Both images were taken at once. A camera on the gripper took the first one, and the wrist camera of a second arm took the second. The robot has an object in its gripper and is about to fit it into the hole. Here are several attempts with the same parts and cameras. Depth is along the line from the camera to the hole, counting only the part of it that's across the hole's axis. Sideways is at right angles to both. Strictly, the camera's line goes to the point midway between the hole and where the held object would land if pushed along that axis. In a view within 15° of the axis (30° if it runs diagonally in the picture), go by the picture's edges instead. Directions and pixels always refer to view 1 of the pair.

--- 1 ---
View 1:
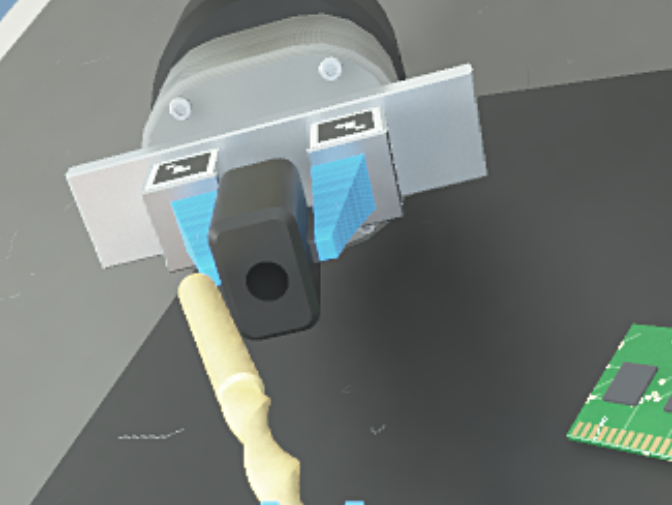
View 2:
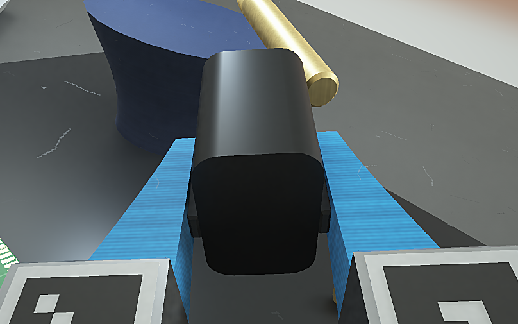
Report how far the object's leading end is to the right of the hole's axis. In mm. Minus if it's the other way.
-12.1
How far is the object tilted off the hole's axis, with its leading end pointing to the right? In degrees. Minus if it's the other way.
-14
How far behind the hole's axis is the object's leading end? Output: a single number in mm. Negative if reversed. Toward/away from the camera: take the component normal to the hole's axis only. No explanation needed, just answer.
3.3
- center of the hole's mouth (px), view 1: [267, 281]
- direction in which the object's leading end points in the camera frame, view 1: [-0.25, -0.55, 0.80]

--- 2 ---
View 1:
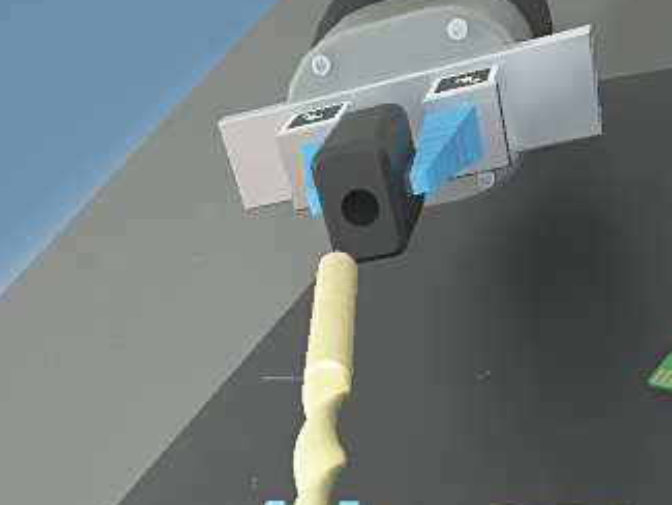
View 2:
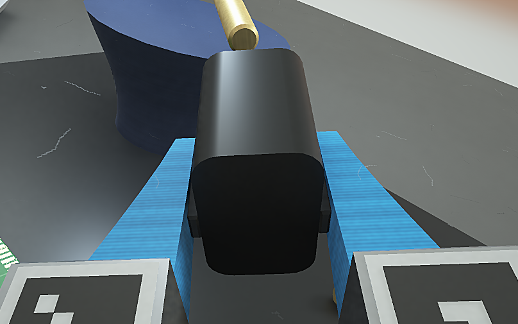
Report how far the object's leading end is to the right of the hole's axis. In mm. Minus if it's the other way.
1.5
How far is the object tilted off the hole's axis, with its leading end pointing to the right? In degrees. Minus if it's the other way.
-9
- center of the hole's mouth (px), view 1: [360, 208]
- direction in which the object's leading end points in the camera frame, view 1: [0.06, -0.60, 0.80]

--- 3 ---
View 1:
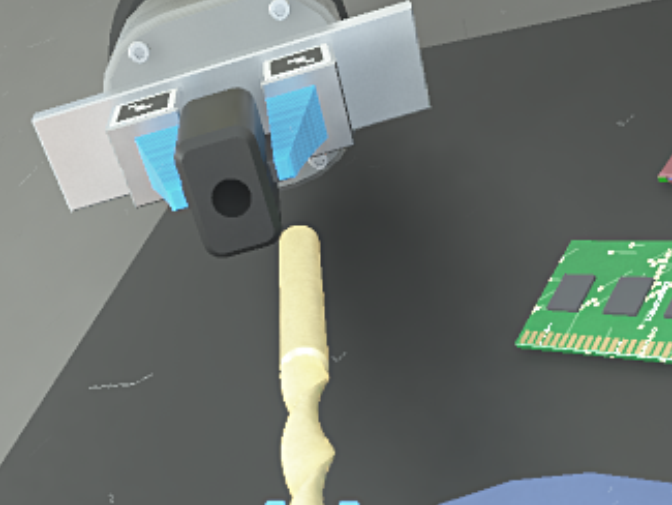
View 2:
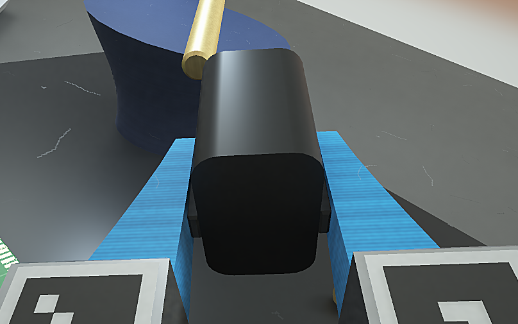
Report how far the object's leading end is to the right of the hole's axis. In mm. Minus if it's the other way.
12.1
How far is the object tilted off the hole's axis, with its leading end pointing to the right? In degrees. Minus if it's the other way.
2
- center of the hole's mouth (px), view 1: [231, 198]
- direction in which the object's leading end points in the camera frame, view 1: [-0.02, -0.65, 0.76]

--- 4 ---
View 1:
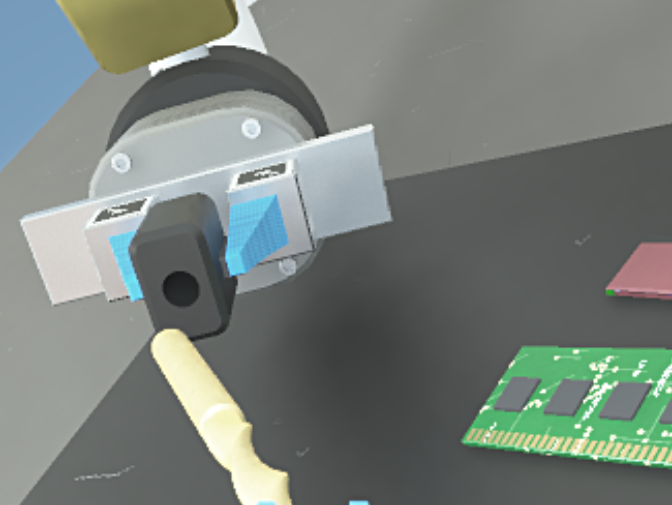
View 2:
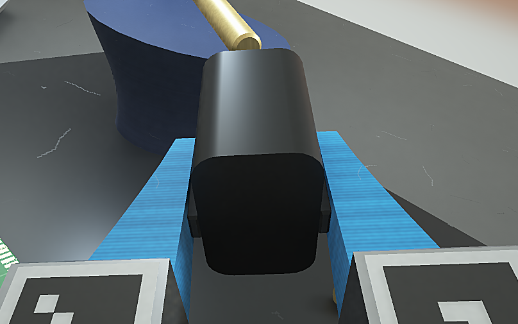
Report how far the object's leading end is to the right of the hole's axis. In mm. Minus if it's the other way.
1.6
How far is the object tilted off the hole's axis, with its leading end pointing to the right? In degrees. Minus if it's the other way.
-16
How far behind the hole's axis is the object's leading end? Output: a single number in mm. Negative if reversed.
1.4
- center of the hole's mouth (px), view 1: [181, 289]
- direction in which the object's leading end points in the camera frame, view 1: [-0.31, -0.43, 0.85]
